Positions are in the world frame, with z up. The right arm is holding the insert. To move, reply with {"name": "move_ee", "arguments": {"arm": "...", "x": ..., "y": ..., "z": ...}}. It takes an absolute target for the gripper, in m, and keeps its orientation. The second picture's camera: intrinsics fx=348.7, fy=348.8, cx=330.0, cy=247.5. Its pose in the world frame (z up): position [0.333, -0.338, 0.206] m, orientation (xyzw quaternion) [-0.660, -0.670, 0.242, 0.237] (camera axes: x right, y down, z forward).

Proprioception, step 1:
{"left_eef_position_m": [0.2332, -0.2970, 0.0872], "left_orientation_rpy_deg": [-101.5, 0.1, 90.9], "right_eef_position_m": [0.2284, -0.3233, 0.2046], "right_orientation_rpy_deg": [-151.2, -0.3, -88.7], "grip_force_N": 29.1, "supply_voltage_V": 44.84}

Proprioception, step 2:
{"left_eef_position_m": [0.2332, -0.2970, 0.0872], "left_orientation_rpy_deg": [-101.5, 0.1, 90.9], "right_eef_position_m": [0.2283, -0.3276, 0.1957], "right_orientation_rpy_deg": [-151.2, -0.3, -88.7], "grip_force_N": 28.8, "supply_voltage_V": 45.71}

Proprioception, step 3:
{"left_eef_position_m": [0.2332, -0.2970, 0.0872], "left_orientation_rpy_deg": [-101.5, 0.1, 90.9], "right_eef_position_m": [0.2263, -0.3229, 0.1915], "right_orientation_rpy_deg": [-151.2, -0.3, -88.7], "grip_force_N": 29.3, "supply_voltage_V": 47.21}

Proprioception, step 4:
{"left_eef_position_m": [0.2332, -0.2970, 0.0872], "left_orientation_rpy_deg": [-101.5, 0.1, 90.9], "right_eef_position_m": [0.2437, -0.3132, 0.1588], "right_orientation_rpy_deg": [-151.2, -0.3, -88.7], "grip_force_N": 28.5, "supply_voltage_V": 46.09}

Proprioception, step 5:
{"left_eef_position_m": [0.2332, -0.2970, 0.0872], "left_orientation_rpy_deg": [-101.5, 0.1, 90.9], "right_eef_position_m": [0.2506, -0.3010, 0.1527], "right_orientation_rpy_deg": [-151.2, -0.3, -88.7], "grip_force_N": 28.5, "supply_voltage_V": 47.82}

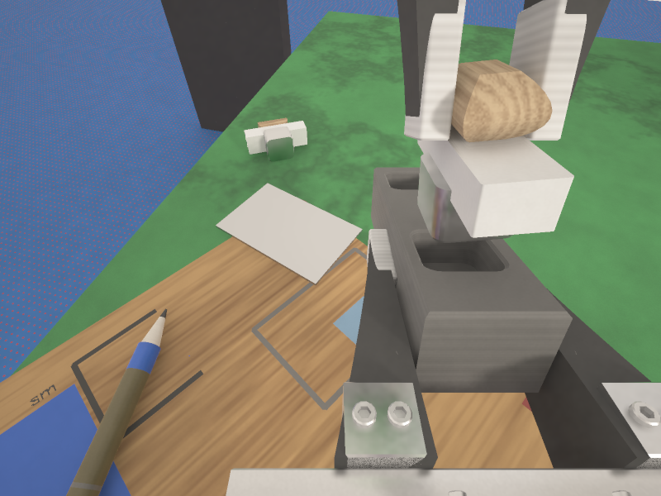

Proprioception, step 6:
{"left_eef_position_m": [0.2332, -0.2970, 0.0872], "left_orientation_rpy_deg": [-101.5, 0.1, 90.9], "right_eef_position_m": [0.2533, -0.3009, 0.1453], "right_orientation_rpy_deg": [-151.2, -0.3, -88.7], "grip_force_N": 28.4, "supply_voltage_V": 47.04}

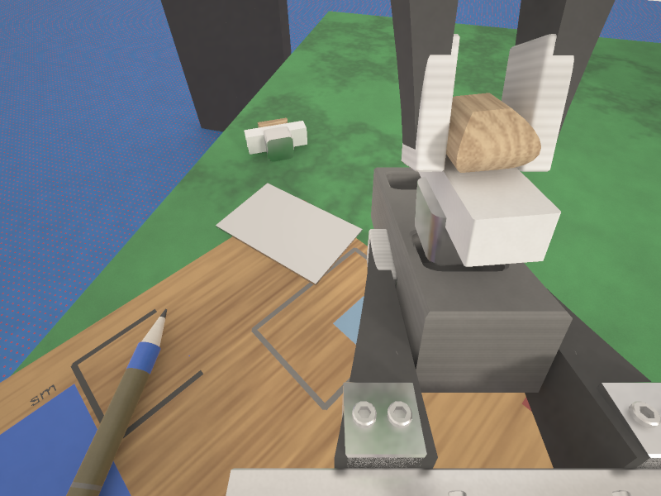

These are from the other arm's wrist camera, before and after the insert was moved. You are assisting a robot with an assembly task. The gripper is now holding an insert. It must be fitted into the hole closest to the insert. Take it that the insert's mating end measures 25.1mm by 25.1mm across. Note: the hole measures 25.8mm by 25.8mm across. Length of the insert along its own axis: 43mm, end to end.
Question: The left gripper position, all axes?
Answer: [0.2332, -0.2970, 0.0872]

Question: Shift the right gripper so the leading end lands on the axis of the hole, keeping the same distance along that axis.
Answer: {"name": "move_ee", "arguments": {"arm": "right", "x": 0.2512, "y": -0.3004, "z": 0.1445}}
